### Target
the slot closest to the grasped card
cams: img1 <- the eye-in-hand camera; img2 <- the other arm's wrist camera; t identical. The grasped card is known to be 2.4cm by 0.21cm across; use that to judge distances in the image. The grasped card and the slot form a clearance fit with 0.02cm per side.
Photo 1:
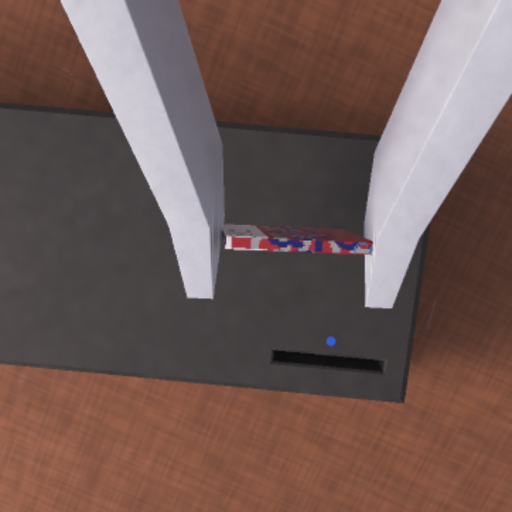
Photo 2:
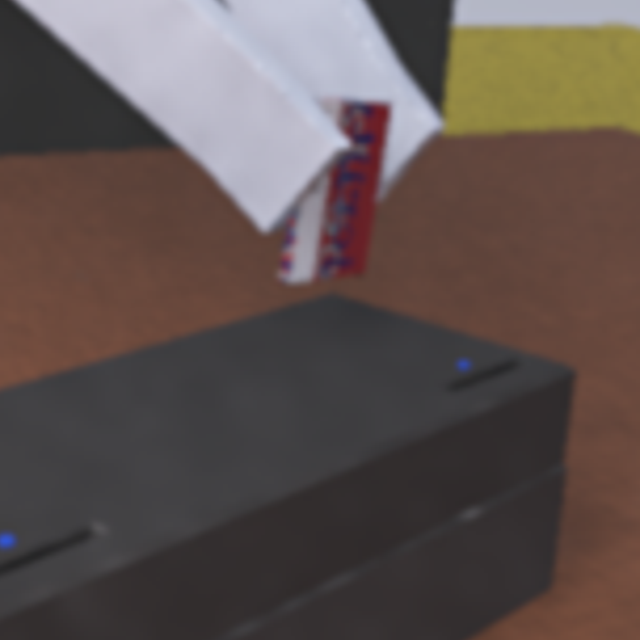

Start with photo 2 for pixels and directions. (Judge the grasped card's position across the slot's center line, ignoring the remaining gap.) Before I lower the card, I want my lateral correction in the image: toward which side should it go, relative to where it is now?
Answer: The right.

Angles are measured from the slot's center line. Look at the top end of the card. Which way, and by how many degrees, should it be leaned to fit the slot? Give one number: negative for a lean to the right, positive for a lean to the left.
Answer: +4°

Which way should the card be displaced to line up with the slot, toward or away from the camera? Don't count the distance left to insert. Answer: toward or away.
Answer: toward

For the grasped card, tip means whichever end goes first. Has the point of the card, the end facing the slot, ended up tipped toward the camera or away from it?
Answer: Toward the camera

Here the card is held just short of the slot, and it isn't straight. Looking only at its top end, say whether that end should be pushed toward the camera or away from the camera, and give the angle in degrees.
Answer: Toward the camera, 6°

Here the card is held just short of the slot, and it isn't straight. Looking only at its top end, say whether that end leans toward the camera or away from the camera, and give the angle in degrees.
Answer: Away from the camera, 6°
